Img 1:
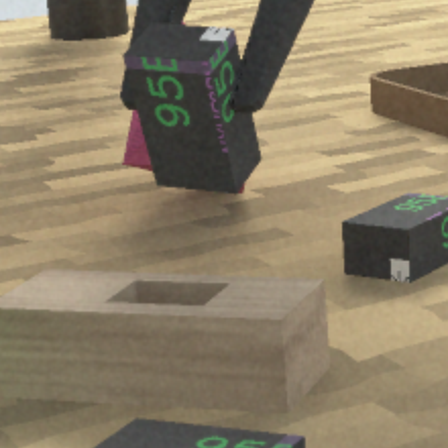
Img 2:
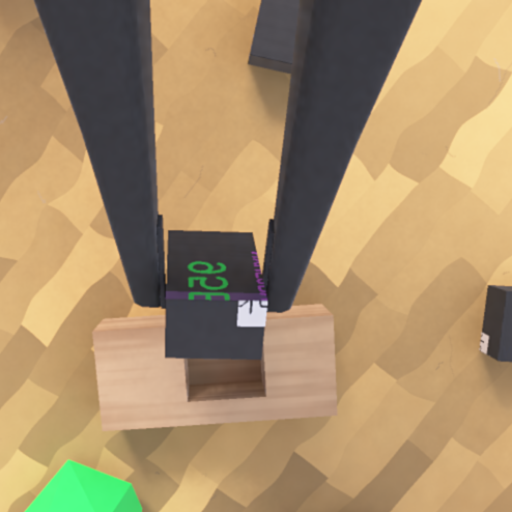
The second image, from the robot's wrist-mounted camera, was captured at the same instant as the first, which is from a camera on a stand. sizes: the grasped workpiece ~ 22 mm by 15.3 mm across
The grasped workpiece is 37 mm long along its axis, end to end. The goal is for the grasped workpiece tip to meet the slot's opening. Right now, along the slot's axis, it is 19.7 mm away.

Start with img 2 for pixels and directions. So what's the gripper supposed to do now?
Tilt the grasped workpiece's tail end 2° left and 21° toward the top of the picture, pivoting on its tip. Twist it 6° counterclockwise, as seen from its tail end. Shift the grasped workpiece 4.7 mm right and 36.1 mm toward the bottom of the picture. Then guide it straight in.

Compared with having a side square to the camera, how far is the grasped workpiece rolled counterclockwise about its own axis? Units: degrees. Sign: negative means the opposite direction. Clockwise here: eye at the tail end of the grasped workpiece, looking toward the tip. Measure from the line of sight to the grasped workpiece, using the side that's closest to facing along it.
-7

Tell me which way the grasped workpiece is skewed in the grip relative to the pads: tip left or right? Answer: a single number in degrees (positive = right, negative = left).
-3

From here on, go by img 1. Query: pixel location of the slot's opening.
[168, 292]

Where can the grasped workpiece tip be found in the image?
[209, 173]

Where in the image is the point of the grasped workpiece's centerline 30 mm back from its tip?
[184, 67]

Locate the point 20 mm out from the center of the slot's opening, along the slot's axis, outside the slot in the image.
[160, 208]

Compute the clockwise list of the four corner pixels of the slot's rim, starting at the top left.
[104, 301], [135, 280], [230, 283], [203, 305]

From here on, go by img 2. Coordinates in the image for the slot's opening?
[225, 371]

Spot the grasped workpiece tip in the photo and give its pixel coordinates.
[209, 257]

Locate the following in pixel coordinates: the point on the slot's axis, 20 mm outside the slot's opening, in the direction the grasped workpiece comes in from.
[226, 389]

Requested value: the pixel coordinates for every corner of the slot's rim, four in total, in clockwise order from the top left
[182, 346], [263, 340], [266, 396], [187, 402]

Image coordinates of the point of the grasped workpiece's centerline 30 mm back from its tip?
[213, 314]

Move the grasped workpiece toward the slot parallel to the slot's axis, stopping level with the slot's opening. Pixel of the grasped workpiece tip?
[209, 251]

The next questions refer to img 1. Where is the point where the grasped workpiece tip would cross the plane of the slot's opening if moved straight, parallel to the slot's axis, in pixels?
[216, 250]

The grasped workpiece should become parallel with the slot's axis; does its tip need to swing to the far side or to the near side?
Near side

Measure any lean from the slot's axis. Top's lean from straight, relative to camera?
20° toward the camera.

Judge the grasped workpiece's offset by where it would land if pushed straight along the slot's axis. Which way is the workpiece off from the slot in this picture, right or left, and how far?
Right, 12.3 mm

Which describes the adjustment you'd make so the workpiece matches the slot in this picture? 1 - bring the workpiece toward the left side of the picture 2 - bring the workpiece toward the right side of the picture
1
